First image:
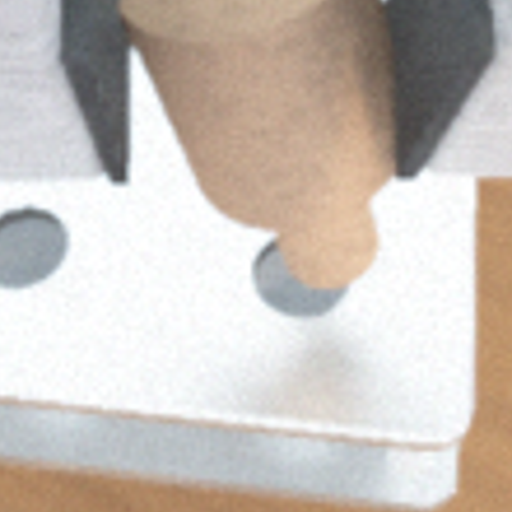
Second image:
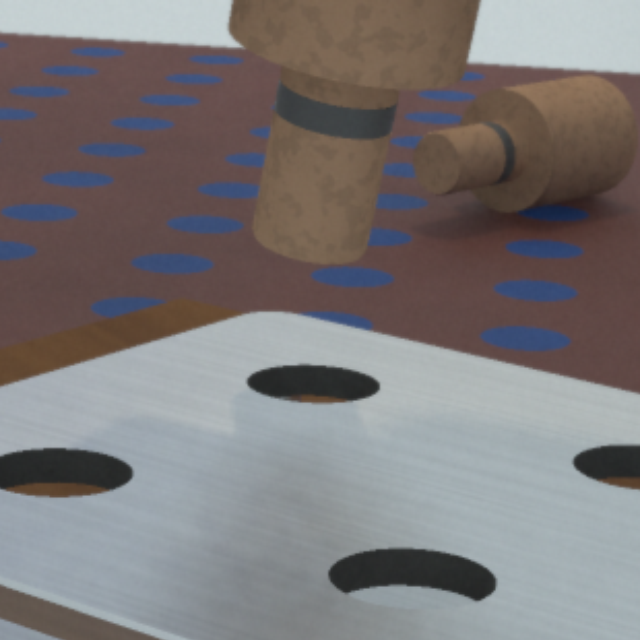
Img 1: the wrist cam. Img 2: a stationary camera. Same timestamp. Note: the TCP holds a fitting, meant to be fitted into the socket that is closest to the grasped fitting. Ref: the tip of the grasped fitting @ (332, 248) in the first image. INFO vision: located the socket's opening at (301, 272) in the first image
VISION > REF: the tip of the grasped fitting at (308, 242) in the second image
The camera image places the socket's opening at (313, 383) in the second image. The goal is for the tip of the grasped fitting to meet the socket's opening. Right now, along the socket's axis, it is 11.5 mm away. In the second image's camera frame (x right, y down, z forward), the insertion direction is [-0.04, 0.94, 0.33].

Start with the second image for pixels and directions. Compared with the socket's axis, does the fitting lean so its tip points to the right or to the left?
left
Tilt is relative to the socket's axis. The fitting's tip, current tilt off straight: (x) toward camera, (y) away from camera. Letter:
y
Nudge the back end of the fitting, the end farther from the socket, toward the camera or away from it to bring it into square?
Away from it
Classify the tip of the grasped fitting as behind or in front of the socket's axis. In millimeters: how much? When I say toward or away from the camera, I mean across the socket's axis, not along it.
behind, 5.2 mm
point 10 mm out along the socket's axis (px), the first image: (300, 224)
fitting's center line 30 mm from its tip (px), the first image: (268, 51)
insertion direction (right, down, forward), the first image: [0.06, 0.64, 0.76]
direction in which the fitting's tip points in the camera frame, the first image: [0.25, 0.66, 0.71]
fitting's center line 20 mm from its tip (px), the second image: (351, 23)
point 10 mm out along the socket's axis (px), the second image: (318, 272)
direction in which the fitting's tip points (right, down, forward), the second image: [-0.19, 0.88, 0.44]
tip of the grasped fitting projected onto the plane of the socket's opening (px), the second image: (303, 366)
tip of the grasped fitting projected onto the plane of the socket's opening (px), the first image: (332, 303)
